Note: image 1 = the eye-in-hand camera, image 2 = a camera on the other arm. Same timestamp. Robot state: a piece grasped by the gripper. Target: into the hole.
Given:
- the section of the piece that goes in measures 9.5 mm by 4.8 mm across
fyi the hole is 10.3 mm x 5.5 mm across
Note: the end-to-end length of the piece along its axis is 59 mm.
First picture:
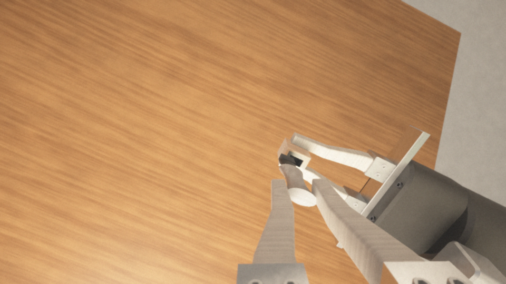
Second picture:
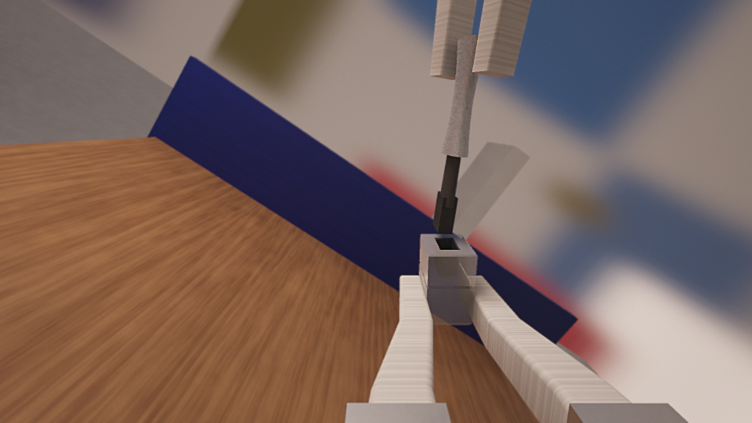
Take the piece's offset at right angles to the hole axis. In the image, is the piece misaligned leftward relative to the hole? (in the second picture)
Yes
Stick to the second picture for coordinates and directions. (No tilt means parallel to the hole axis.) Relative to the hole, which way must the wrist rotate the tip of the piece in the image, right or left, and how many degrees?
Right, 6 degrees
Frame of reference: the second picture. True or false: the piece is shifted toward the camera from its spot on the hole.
False
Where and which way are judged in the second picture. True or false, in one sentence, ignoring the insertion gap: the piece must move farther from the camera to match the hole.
False, it must not move farther from the camera.
